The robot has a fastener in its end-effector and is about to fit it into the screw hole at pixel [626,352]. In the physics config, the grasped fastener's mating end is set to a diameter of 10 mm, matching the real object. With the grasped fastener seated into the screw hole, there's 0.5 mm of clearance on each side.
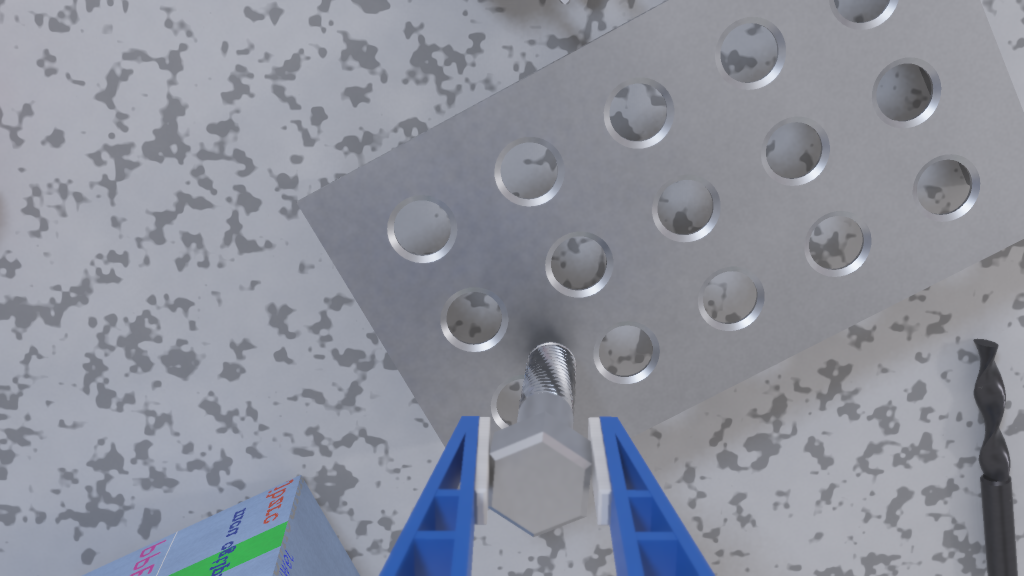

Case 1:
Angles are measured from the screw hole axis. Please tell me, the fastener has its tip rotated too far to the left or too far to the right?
Too far to the right.
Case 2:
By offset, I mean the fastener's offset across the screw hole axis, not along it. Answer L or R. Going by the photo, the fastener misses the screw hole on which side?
L
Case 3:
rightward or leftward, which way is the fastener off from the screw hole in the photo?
leftward
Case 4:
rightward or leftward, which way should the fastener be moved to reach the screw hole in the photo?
rightward
